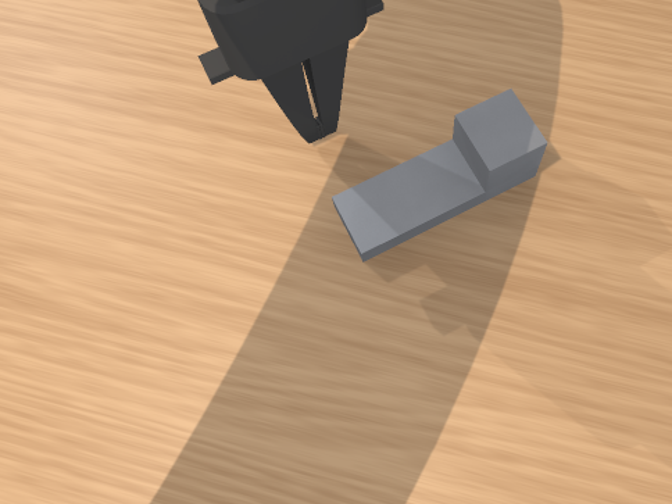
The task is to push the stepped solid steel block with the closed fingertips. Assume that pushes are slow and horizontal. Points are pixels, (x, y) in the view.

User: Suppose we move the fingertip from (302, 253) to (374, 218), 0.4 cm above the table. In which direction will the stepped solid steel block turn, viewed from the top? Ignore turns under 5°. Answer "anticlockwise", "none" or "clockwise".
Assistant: none
